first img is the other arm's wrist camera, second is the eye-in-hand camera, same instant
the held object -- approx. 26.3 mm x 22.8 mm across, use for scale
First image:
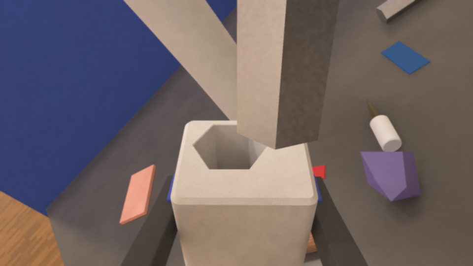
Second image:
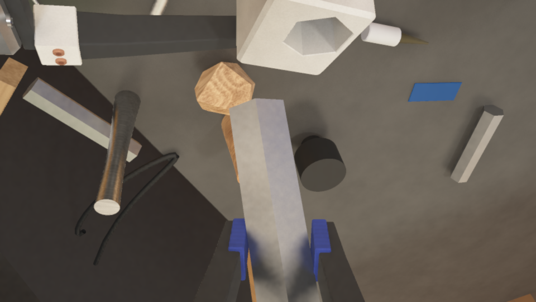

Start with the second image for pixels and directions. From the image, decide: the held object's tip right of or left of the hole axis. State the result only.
Left
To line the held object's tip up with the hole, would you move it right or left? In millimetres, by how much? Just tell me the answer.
Right, 27.7 mm
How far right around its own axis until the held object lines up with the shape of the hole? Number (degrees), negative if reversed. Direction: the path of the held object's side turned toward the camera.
+22
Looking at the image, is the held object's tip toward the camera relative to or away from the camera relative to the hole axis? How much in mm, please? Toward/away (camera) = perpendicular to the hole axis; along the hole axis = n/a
Away, 4.9 mm
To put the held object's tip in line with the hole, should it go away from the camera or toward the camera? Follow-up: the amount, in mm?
Toward, 4.9 mm
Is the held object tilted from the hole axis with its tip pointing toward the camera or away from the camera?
Toward
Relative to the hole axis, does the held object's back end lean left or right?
Right
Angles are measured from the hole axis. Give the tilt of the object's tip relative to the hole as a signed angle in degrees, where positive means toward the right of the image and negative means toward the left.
-7°
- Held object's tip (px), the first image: (278, 124)
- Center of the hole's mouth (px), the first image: (230, 144)
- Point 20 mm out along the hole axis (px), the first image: (229, 105)
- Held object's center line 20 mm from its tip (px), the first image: (283, 60)
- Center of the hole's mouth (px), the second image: (317, 38)
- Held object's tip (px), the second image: (256, 109)
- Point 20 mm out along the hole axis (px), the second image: (320, 79)
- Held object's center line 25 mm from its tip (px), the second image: (266, 165)
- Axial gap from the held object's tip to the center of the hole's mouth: 30.1 mm
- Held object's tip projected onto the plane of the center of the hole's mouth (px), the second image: (255, 48)
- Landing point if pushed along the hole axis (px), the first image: (272, 189)
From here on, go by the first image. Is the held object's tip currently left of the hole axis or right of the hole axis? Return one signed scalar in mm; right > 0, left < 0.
+16.4
